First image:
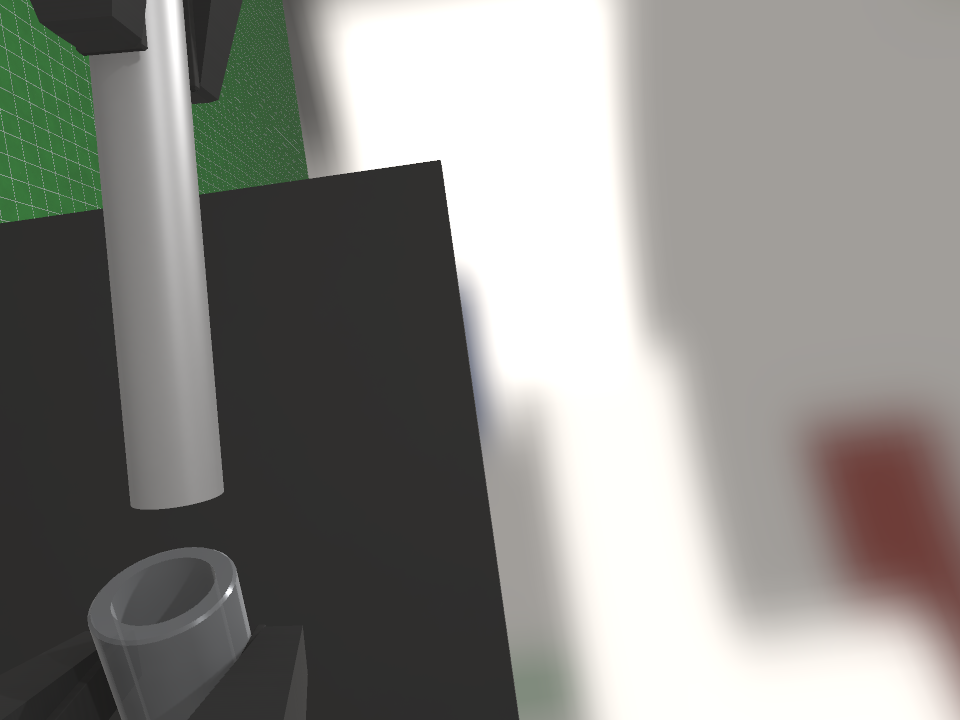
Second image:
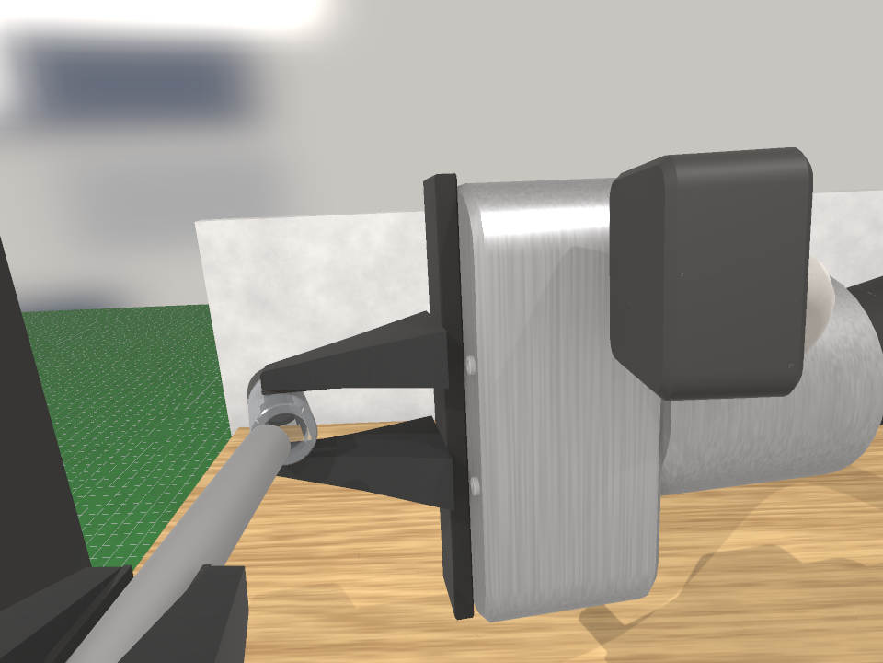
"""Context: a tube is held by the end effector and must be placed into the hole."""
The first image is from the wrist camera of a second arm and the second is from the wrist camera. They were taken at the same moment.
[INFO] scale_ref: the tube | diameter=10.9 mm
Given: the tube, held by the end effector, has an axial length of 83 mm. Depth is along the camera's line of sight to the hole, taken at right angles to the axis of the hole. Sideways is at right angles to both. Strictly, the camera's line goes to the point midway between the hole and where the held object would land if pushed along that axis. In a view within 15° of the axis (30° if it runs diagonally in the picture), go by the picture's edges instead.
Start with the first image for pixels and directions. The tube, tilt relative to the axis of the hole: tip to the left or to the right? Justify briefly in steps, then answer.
Tip at [178, 497]
50 mm back along its center line: [143, 103]
If it were straight, that would be at [69, 71]
The difference has a component of 75.7 px to the right
At about 10.06 px/mm, that's 75.7 / 10.06 = 7.5 mm
Its rear end leans asin(7.5 / 50) = 9° that way, so its tip points to the left
Answer: Left
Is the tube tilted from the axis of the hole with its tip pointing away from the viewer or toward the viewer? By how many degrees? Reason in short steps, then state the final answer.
If it were straight, the tube would be seen about 60° from end-on
It's seen about 78° from end-on
Its rear end leans 78 - 60 = 18° away from the viewer, so its tip points toward the viewer
Answer: 18 degrees toward
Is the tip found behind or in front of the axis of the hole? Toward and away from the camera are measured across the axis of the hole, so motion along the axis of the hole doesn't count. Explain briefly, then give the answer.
The first image: tip at [178, 497], hole at [164, 589]
The second image: tip at [268, 444], hole at [284, 435]
Let g be the gap along the axis, d the offset away from the first image's camera, and s the offset to the right in the first image
s ≈ 4.3 mm
In the first image it looks 10.3 mm out along the axis: 0.81 g + 0.59 d - 0.02 s = 10.3
In the second image it looks -4.3 mm across the axis (right is positive): -0.9 d - 0.43 s = -4.3
Solving: g = 10.8 mm, d = 2.7 mm
Answer: Behind
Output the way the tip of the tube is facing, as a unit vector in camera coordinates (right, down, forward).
[0.06, 1.00, 0.06]
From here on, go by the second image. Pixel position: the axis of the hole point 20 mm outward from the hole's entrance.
[291, 464]
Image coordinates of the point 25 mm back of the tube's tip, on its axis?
[233, 495]
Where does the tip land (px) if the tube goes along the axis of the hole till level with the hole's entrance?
[266, 430]
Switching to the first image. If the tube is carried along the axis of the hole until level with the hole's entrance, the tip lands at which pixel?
[196, 564]
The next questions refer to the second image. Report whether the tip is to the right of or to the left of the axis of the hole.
Left
